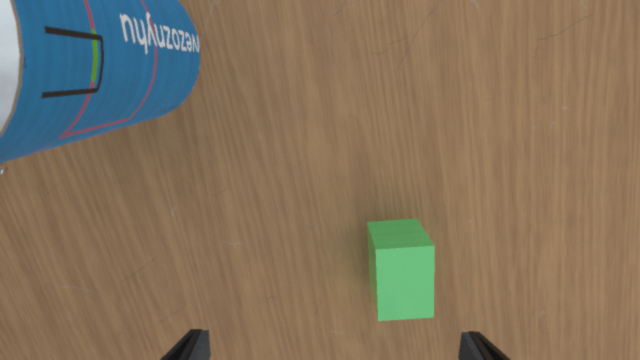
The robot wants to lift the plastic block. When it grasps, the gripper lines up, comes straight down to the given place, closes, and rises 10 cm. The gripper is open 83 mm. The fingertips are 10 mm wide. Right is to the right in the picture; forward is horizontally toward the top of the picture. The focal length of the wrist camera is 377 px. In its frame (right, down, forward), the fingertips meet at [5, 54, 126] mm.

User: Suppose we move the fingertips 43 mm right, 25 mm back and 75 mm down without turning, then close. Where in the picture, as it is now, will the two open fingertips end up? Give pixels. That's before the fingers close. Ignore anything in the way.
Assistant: [331, 284] and [484, 285]

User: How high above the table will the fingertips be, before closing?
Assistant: 14 mm

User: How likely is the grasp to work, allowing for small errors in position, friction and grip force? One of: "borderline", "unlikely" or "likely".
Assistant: likely
